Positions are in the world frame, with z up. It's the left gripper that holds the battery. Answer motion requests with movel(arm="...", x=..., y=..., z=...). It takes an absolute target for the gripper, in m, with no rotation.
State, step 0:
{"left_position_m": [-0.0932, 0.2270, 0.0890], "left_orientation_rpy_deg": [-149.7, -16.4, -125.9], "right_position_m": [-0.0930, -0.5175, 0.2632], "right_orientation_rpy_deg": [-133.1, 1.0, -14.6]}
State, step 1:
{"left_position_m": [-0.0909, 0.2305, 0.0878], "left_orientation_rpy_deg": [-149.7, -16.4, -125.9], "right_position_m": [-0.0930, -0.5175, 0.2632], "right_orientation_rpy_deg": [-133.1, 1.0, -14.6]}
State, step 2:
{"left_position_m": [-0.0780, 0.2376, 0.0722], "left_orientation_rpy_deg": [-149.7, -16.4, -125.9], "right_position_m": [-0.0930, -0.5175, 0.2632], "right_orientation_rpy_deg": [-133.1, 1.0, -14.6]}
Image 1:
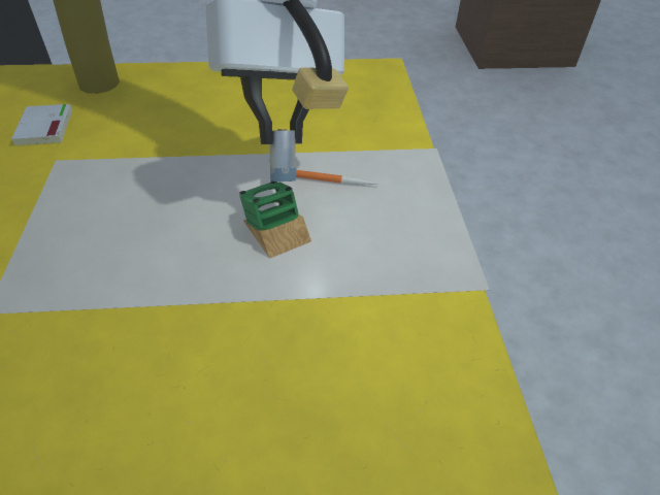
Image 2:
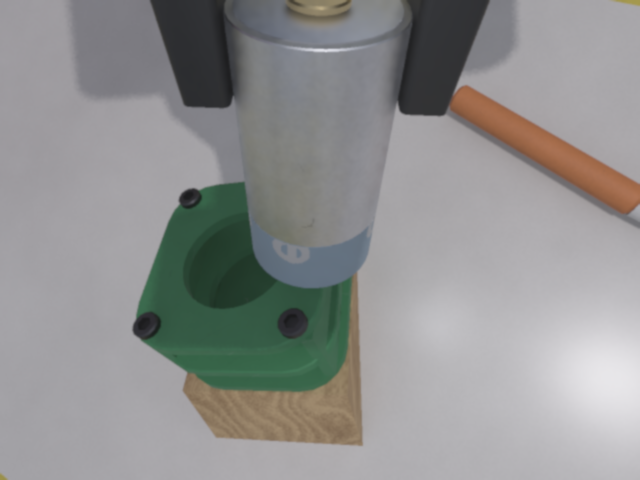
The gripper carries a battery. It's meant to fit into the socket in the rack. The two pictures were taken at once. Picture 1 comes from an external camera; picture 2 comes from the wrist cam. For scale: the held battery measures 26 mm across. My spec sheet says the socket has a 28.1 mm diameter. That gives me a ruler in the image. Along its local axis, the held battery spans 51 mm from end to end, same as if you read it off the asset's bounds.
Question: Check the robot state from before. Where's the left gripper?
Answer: [-0.0780, 0.2376, 0.0722]
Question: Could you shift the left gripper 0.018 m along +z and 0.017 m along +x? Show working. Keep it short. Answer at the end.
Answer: Now at [-0.0780, 0.2376, 0.0722]
Move by [0.0170, 0.0000, 0.0180]
x: -0.0780 + 0.0170 = -0.0610
y: 0.2376 + 0.0000 = 0.2376
z: 0.0722 + 0.0180 = 0.0902
Answer: movel(arm="left", x=-0.0610, y=0.2376, z=0.0902)
